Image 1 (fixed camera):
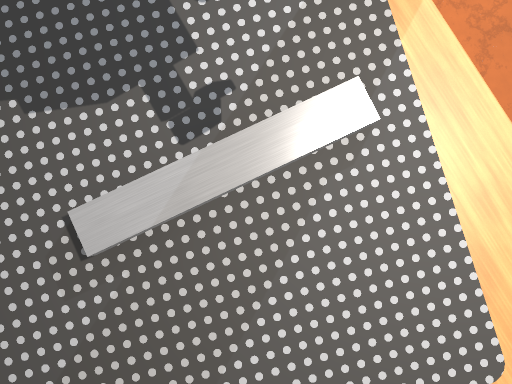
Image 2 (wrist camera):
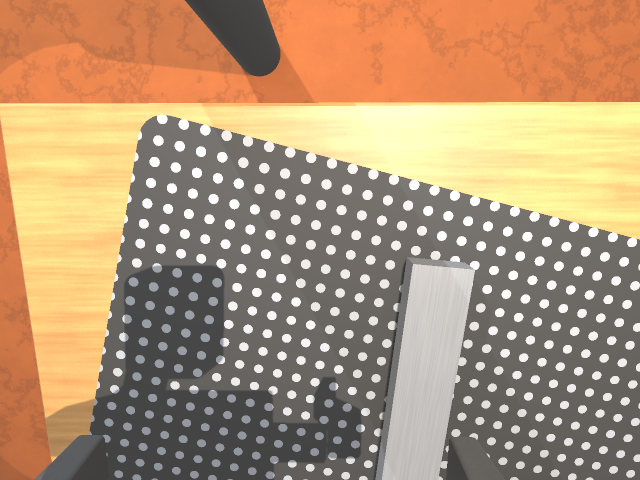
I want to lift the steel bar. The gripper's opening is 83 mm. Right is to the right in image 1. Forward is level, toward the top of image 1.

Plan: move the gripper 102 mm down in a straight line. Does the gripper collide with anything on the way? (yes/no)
no
